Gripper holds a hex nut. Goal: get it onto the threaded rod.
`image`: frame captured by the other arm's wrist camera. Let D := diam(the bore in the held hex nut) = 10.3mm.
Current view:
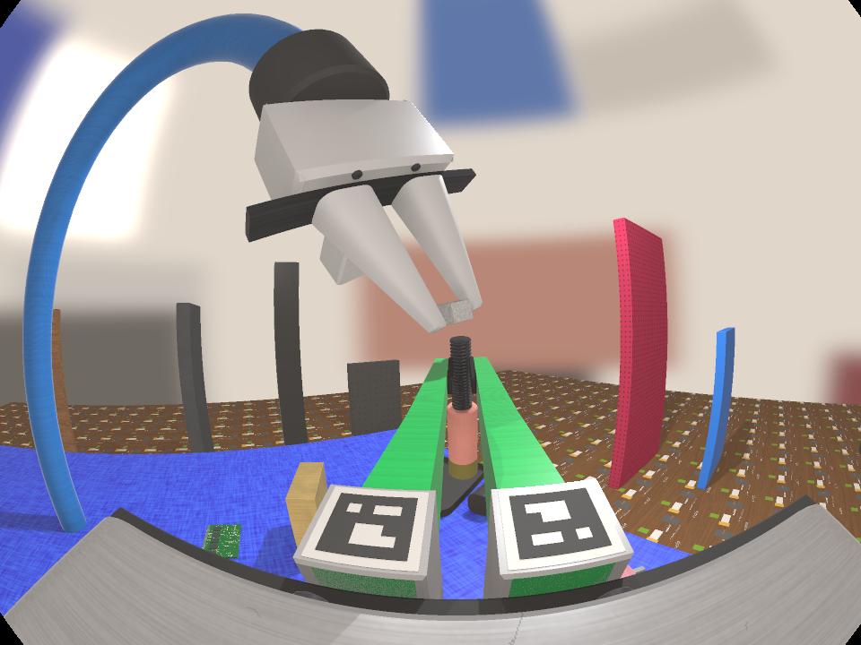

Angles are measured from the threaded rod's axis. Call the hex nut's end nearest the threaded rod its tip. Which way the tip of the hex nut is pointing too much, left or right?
It points too much to the right.
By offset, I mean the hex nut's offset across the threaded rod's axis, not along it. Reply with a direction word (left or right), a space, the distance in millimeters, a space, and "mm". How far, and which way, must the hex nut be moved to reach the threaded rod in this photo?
right 2.0 mm
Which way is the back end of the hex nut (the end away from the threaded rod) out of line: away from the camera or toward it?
Away from the camera
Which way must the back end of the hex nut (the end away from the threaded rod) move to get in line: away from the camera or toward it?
Toward it
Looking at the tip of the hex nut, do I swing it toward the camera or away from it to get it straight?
Away
